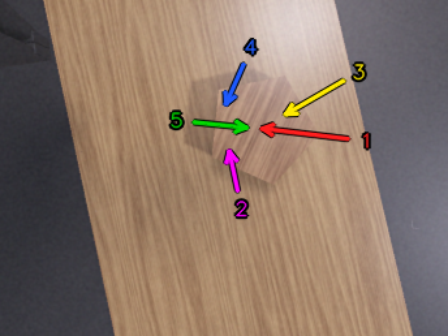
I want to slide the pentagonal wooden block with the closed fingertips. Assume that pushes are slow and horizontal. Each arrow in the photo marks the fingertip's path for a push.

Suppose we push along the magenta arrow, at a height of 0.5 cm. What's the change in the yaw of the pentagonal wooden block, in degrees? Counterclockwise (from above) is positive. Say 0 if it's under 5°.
-26
